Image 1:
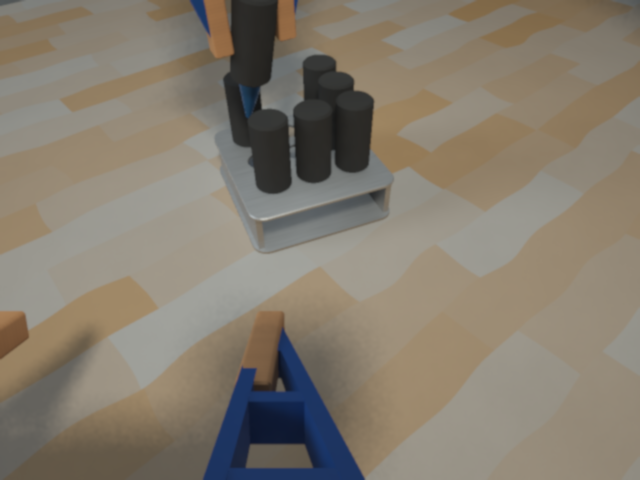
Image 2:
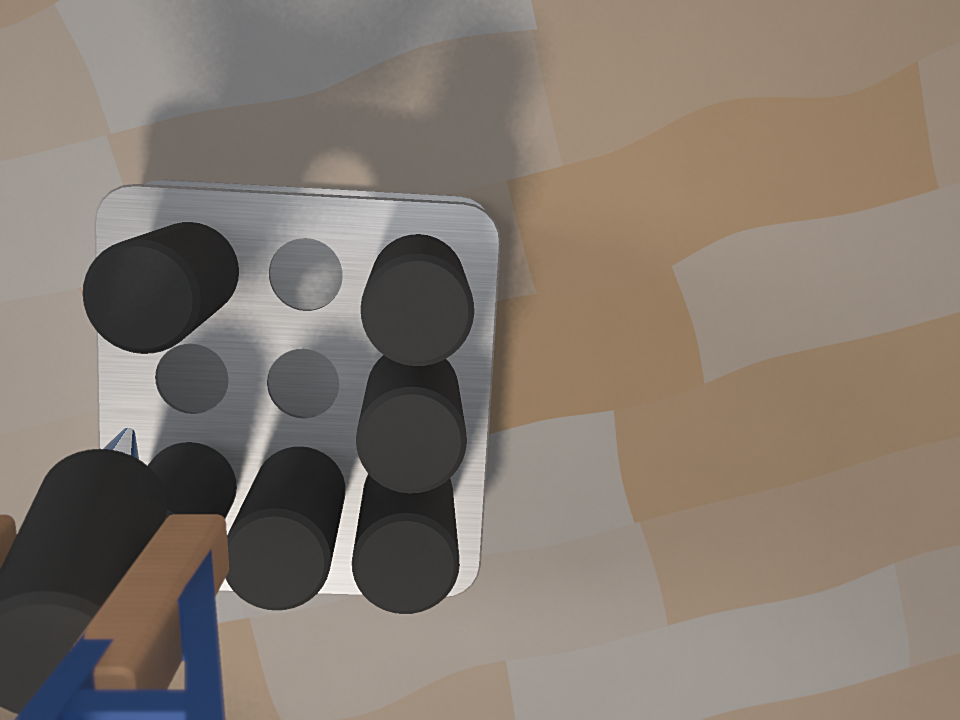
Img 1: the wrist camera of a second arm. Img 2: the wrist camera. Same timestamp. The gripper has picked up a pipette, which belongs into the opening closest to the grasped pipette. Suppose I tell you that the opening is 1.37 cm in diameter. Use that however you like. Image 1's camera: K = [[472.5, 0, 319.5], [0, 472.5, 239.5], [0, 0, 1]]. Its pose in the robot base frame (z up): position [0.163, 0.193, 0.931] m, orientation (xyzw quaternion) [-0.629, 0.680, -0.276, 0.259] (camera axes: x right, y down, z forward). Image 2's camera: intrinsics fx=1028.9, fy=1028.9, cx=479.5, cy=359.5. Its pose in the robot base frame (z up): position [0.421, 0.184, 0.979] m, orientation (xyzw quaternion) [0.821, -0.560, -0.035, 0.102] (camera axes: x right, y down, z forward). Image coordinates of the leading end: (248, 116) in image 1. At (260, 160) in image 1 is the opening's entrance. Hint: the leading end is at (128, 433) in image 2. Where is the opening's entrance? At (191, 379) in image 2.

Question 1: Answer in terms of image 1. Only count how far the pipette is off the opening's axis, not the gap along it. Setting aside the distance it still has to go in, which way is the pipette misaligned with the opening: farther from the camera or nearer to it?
Nearer

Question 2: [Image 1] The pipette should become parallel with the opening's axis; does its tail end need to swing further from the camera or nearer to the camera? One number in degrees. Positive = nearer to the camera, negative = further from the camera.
-8

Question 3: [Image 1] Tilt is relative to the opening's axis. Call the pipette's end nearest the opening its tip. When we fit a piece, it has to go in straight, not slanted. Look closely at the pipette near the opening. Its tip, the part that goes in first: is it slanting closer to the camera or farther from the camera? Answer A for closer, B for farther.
B

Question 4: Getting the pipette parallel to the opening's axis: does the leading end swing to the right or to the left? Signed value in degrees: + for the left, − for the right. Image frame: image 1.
-8

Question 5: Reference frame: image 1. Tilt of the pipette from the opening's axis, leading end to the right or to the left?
Left

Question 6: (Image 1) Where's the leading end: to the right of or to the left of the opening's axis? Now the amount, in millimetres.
Left, 3 mm

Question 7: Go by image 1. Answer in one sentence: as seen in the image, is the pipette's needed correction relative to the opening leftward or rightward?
Its needed correction is rightward.
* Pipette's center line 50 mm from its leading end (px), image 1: (254, 11)
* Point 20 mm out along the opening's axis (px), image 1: (257, 126)
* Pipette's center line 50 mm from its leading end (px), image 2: (61, 620)
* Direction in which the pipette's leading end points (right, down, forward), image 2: [-0.16, -0.38, 0.91]
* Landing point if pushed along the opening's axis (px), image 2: (169, 392)
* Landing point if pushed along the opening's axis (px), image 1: (254, 165)

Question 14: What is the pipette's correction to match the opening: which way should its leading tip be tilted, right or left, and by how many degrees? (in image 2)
Right, 6 degrees

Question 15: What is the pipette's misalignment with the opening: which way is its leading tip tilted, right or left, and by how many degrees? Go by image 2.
Left, 6 degrees
